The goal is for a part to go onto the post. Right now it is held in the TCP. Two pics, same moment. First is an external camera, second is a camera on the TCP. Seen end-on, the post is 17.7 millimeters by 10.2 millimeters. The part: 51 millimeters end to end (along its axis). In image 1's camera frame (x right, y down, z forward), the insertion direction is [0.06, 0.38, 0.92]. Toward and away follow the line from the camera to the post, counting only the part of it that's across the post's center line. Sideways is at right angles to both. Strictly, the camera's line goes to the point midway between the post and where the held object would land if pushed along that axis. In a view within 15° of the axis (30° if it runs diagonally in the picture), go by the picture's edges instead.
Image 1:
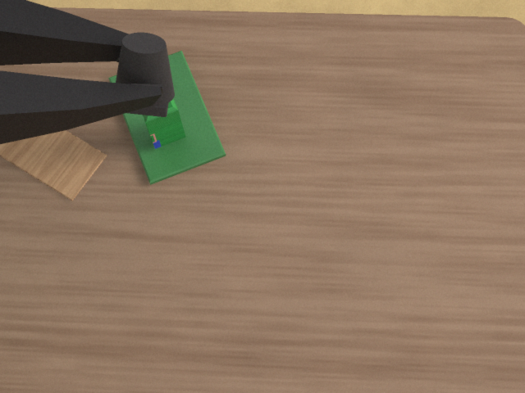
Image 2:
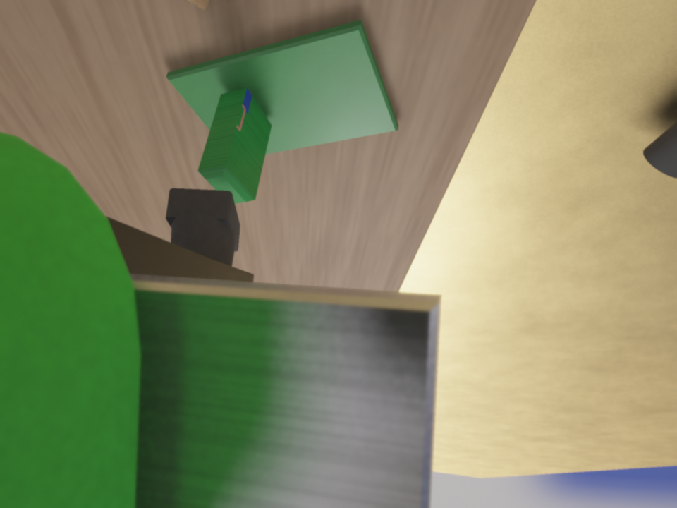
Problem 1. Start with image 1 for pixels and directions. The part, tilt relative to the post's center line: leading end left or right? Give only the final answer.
left
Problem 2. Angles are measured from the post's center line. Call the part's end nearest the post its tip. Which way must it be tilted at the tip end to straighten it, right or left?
right
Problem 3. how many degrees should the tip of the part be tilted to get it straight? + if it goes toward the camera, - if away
-3°
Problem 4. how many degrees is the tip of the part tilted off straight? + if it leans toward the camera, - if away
+3°
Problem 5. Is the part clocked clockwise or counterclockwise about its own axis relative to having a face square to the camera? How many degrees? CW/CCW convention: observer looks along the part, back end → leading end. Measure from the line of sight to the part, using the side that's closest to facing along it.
7° clockwise
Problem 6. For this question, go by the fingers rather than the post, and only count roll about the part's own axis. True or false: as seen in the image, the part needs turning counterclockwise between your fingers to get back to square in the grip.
True
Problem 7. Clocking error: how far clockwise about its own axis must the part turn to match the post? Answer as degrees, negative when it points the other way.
-26
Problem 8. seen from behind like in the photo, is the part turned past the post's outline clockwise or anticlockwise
clockwise
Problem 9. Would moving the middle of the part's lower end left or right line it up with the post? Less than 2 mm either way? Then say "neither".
right
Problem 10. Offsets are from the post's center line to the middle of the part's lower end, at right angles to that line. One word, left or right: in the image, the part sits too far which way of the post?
left
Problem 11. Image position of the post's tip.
[158, 106]
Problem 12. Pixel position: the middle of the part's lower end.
[144, 101]
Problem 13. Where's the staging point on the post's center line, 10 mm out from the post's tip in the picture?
[155, 97]
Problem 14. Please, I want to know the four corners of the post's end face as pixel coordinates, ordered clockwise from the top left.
[143, 106], [168, 96], [172, 106], [147, 116]
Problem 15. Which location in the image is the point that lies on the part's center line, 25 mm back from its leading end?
[144, 73]
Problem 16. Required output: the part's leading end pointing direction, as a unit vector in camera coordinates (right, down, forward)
[-0.08, 0.47, 0.88]
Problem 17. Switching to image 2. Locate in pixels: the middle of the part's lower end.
[207, 208]
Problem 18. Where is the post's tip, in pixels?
[226, 191]
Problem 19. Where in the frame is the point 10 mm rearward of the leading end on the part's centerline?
[204, 240]
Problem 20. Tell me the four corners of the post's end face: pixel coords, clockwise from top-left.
[205, 179], [222, 176], [245, 202], [229, 204]
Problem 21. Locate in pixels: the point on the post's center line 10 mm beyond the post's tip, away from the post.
[219, 217]
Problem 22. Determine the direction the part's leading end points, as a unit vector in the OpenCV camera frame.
[0.00, -0.94, 0.35]
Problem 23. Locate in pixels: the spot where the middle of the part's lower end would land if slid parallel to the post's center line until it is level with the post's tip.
[215, 179]
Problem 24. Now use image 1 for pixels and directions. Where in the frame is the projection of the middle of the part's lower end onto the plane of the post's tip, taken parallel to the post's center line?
[147, 110]
